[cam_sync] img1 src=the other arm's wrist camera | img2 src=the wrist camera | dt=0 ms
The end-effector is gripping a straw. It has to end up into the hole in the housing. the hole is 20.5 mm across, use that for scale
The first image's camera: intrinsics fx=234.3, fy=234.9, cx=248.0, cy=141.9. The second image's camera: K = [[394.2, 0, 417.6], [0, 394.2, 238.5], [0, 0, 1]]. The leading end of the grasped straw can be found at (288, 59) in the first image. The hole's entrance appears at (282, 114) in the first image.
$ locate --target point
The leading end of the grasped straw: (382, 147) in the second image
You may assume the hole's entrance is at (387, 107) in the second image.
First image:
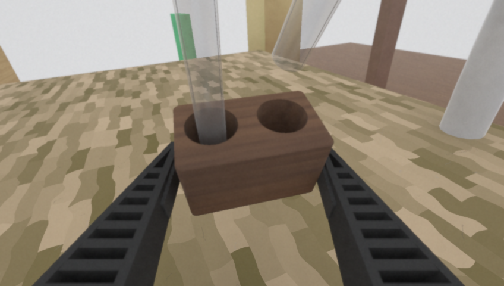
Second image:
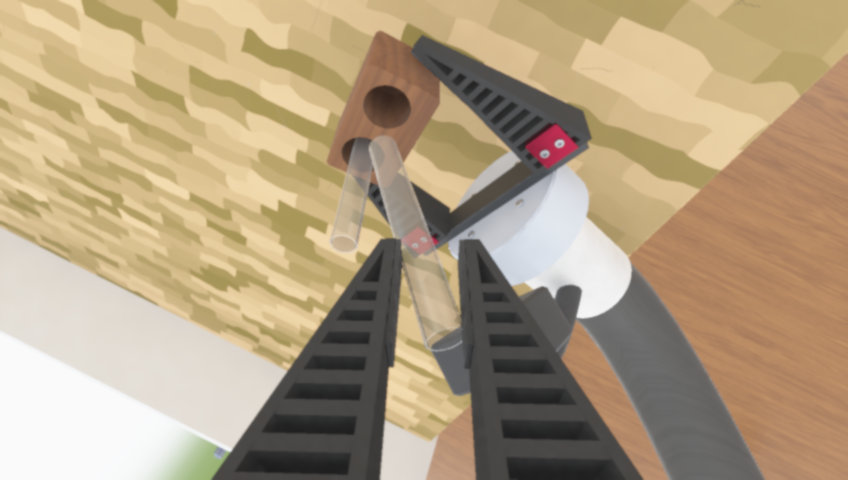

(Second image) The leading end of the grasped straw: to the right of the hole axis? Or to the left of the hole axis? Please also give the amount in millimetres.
1.0 mm right
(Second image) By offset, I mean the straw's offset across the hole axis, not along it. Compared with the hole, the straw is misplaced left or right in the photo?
Right
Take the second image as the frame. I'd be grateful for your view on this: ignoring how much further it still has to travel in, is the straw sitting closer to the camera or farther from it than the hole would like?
farther
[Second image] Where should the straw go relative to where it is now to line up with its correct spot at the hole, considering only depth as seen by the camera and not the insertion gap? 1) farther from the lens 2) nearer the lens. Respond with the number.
2
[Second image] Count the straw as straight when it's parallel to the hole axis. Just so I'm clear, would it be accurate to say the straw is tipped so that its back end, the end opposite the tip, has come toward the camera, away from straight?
Yes
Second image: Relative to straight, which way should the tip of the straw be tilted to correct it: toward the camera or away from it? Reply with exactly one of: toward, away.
toward
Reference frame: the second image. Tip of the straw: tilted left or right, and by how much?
Left by 15°
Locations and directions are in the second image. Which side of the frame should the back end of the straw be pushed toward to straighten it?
Left
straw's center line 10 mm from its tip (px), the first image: (301, 31)
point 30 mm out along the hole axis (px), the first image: (295, 40)
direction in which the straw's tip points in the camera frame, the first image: [-0.23, 0.49, 0.84]
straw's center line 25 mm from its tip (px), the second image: (395, 187)
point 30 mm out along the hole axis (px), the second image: (379, 150)
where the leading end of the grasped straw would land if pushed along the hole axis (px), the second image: (388, 113)
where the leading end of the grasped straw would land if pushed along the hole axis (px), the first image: (278, 118)
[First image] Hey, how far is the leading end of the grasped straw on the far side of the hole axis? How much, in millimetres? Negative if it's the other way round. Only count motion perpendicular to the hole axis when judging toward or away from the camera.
-2.3
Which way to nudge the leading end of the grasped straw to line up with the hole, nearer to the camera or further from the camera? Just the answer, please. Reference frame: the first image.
further
